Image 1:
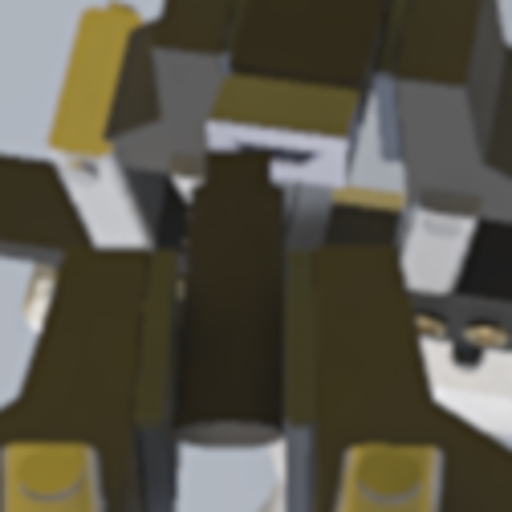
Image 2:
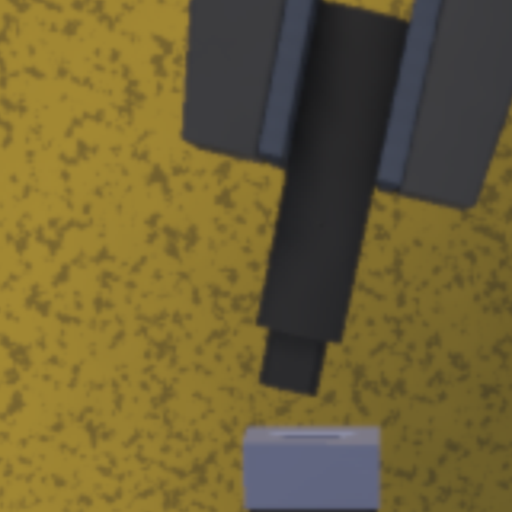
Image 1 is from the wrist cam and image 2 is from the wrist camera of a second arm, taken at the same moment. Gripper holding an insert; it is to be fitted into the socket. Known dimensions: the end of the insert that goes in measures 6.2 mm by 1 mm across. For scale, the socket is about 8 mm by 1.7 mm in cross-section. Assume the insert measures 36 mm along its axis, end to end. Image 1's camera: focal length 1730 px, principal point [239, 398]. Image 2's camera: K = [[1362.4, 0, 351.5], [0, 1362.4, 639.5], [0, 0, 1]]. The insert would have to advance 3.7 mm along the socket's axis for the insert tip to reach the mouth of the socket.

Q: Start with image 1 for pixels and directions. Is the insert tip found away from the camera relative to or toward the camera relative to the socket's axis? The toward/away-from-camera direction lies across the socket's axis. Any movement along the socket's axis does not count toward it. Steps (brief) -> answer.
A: Image 1: tip at [239, 152], socket at [277, 155]
Image 2: tip at [287, 390], socket at [312, 435]
Let g be the gap along the axis, d the offset away from image 1's camera, and s the offset to the right in image 1
s ≈ -3.4 mm
In image 1 it looks 0.8 mm out along the axis: 0.73 g + 0.68 d + 0.01 s = 0.8
In image 2 it looks 4.5 mm out along the axis: 0.96 g - 0.25 d - 0.08 s = 4.5
Solving: g = 3.7 mm, d = -2.7 mm
Answer: Toward
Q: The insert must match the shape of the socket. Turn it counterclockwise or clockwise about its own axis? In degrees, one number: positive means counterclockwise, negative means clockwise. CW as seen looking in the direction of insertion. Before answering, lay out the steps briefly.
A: Across its tip, its midline runs from [208, 152] to [271, 152]
Matched to the socket, that would run from [208, 152] to [271, 152]
So it's rolled about 0°
Answer: 0
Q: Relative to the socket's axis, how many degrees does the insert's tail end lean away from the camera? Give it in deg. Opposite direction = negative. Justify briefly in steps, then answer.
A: If it were straight, the insert would be seen about 47° from end-on
It's seen about 37° from end-on
Its tail end leans 47 - 37 = 10° toward the camera, so its tip points away from the camera
Answer: -10
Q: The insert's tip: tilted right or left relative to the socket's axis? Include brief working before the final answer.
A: Tip at [239, 152]
30 mm back along its center line: [230, 380]
If it were straight, that would be at [155, 406]
The difference has a component of 62.8 px right
At about 12.24 px/mm, that's 62.8 / 12.24 = 5.1 mm
Its tail end leans asin(5.1 / 30) = 10° that way, so its tip points left
Answer: Left
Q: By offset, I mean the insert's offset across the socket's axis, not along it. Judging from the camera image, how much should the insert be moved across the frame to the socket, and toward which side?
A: 3.4 mm toward the right
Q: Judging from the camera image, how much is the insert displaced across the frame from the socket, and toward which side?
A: 3.4 mm toward the left
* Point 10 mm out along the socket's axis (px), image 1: [253, 231]
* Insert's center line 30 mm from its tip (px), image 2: [350, 80]
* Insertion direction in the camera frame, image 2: [0.00, 0.91, 0.41]
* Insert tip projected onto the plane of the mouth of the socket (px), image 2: [287, 426]
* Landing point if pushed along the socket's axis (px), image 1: [249, 125]
